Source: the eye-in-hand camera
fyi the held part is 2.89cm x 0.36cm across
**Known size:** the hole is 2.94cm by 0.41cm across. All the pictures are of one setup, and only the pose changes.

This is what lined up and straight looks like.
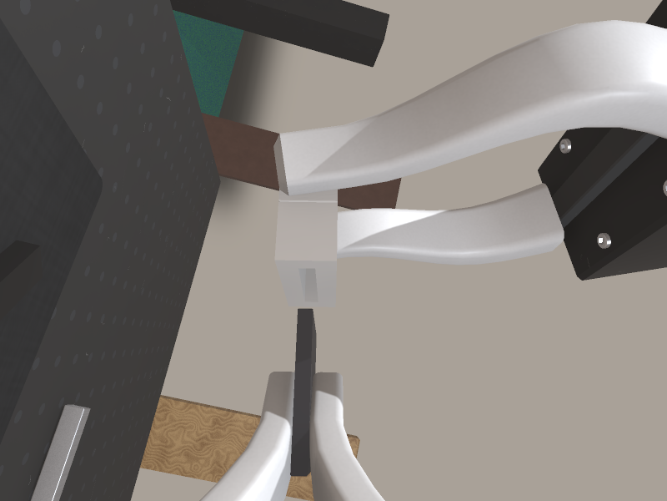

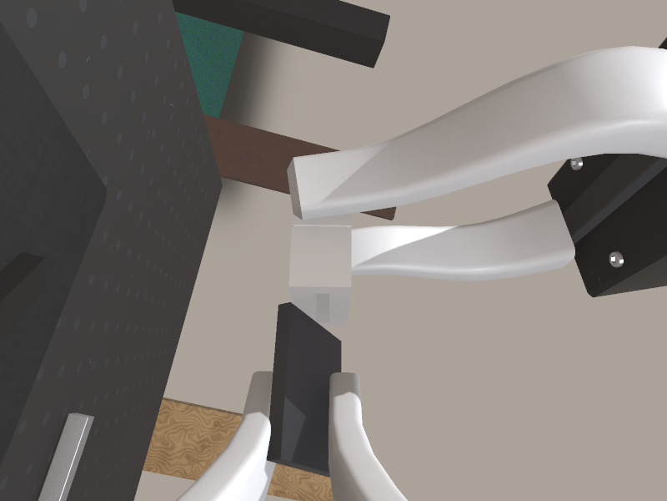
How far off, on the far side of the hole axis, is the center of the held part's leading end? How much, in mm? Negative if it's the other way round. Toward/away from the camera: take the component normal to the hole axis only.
+1.6
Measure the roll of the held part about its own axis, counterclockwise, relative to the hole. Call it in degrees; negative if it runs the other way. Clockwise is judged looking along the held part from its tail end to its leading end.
+27
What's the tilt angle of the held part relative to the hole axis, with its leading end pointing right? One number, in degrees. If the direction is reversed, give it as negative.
0
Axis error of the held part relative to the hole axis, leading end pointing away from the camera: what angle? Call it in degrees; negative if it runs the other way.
+10
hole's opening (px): [321, 309]

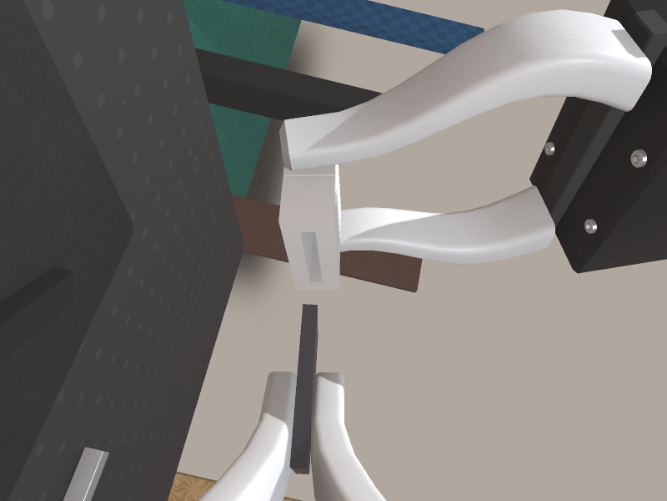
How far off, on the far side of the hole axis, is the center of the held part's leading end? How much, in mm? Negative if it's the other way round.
-4.5
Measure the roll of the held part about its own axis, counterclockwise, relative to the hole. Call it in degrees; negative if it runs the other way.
-5
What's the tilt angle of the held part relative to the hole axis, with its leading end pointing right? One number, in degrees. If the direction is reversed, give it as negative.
+1
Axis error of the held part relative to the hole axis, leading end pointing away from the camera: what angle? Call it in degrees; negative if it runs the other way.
-5
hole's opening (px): [312, 259]
